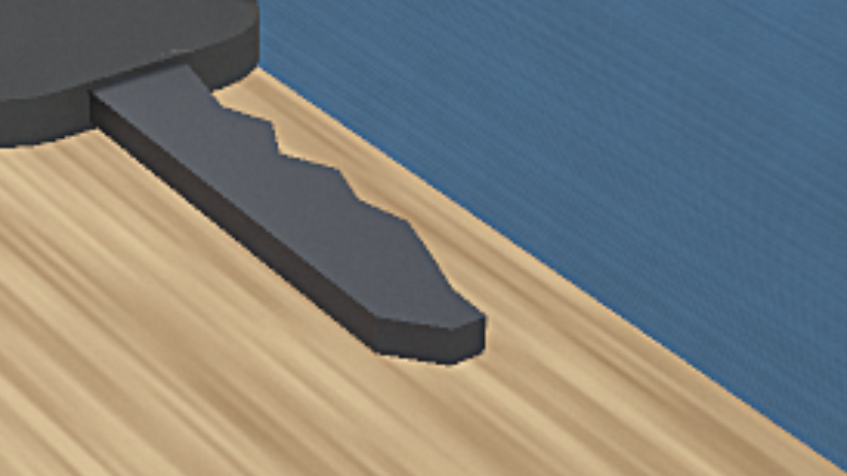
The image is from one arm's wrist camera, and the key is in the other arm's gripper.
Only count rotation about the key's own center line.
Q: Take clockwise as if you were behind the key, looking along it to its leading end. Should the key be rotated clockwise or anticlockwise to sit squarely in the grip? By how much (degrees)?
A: clockwise, 17.2°

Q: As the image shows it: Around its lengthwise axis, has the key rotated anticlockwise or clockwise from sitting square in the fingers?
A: clockwise
